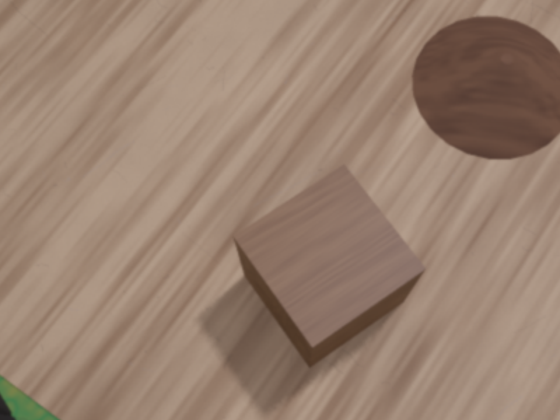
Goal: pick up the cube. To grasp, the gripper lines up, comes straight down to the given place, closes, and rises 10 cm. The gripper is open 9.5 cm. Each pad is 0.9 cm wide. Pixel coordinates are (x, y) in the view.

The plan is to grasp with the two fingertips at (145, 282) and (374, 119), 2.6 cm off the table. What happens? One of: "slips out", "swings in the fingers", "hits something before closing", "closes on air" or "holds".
closes on air
